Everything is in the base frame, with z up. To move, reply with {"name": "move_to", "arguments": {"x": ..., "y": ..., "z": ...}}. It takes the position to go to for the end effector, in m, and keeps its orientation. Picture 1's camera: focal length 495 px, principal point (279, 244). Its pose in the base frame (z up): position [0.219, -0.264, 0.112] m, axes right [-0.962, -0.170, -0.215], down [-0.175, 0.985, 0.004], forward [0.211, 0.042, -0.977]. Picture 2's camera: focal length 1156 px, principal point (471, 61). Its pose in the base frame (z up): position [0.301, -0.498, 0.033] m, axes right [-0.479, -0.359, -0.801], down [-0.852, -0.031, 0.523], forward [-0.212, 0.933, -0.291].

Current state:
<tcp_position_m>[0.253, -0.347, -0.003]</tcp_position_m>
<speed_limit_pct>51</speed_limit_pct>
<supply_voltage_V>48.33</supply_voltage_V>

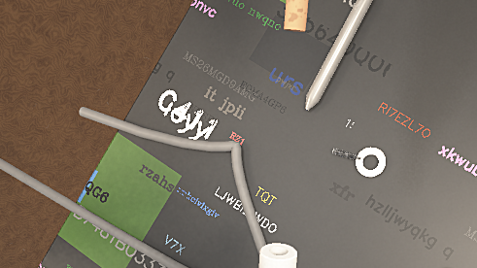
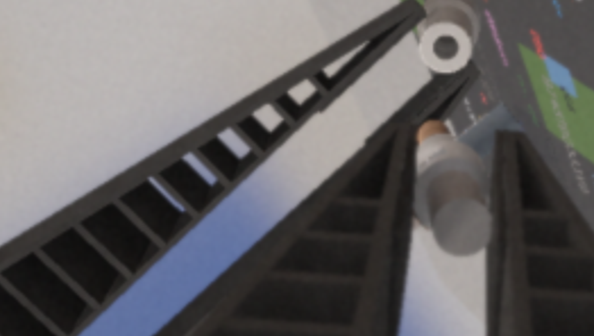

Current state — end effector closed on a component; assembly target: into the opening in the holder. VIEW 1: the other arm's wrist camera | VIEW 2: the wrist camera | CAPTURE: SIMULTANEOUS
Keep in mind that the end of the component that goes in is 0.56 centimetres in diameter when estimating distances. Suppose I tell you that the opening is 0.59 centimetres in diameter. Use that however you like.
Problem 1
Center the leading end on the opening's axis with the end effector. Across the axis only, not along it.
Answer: {"name": "move_to", "arguments": {"x": 0.253, "y": -0.347, "z": -0.003}}
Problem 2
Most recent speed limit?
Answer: 51%
